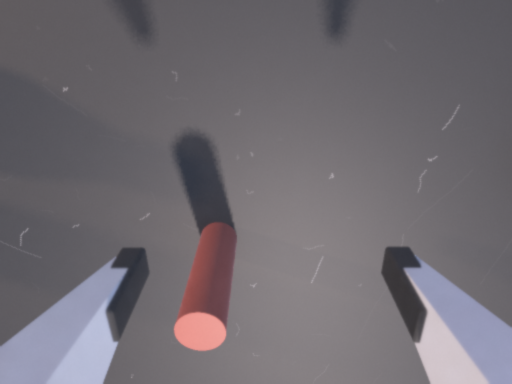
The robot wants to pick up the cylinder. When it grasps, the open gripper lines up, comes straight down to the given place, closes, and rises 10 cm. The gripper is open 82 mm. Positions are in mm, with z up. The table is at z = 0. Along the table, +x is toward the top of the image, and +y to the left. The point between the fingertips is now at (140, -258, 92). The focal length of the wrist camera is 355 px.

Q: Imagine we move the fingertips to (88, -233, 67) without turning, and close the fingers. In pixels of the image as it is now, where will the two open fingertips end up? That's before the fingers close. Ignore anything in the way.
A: (125, 318) and (296, 318)

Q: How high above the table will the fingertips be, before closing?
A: 67 mm

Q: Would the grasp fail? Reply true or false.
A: false
